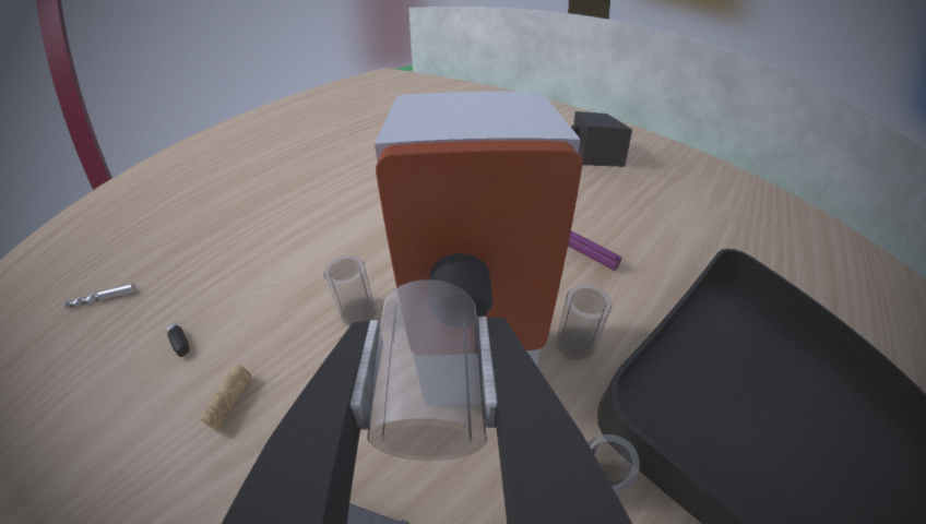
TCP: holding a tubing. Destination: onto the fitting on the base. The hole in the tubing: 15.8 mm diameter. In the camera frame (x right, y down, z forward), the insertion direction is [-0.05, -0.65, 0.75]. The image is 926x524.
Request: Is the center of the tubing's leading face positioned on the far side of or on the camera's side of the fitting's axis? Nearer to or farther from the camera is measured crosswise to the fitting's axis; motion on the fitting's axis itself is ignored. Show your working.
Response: Leading end at [429, 312], fitting at [461, 311]
Gap along the axis ≈ 2.0 mm
Pushed straight on, it lands at [429, 306]
Its miss has a component of 5.8 px towards the camera
Scale that way ≈ 2.87 px/mm
Offset = 5.8 / 2.87 = 2.0 mm
Answer: camera's side
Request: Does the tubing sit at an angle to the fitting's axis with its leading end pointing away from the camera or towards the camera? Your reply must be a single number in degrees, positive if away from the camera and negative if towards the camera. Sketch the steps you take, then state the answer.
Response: Leading end at [429, 312]
30 mm back along its center line: [427, 437]
If it were straight, that would be at [427, 437]
The difference has a component of 0.0 px towards the camera
At about 2.05 px/mm, that's 0.0 / 2.05 = 0.0 mm
Its back end leans asin(0.0 / 30) = 0° that way
Answer: 0
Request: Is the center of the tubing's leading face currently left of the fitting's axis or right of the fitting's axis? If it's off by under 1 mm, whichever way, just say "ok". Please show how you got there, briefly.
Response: Leading end at [429, 312], fitting at [461, 311]
Gap along the axis ≈ 2.0 mm
Pushed straight on, it lands at [429, 306]
Its miss has a component of 31.3 px left
Scale that way ≈ 4.32 px/mm
Offset = 31.3 / 4.32 = 7.2 mm
Answer: left
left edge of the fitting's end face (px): [435, 311]
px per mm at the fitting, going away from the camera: 2.8
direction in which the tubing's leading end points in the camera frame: [-0.05, -0.65, 0.75]
